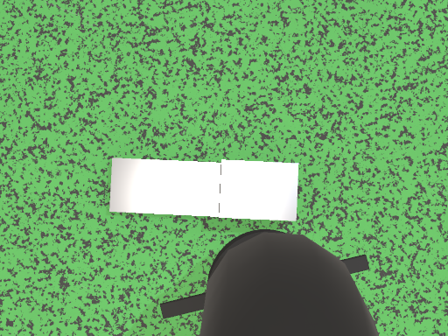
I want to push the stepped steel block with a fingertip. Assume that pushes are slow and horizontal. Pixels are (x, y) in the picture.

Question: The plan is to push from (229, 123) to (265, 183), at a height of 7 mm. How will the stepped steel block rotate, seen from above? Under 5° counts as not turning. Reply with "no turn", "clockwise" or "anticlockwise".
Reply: clockwise
